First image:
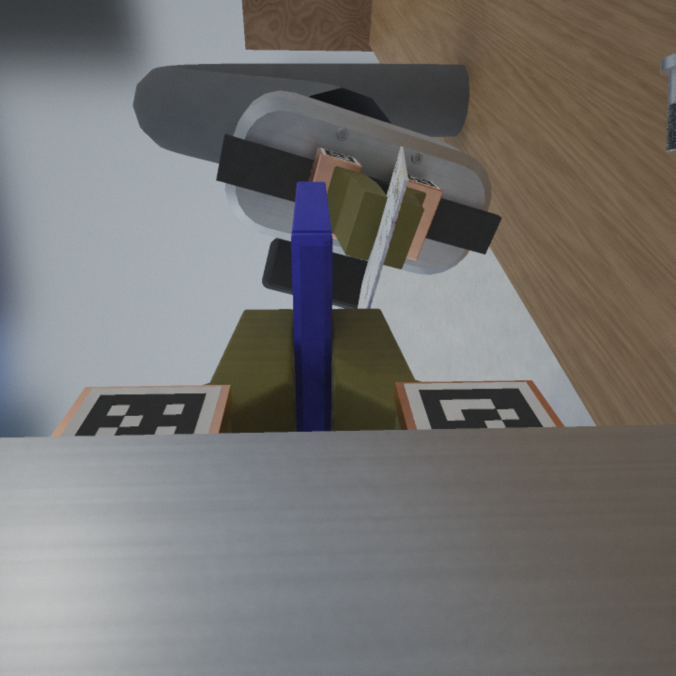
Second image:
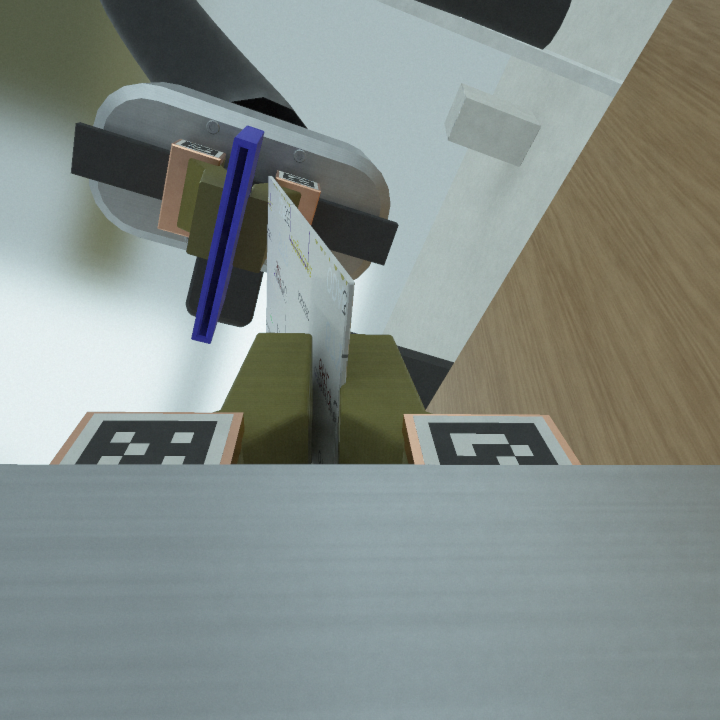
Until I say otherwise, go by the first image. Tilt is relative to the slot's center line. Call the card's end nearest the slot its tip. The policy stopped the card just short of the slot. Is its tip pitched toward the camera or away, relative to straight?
Its tip is pitched toward the camera.
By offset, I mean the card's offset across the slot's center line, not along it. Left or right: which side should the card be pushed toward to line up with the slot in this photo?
left
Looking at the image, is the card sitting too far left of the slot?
No
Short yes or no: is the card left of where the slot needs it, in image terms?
No
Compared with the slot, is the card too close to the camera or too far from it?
Too close
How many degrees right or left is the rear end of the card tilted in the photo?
8° right.
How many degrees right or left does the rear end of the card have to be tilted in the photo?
8° left.
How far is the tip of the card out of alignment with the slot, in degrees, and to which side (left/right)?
8 degrees, left
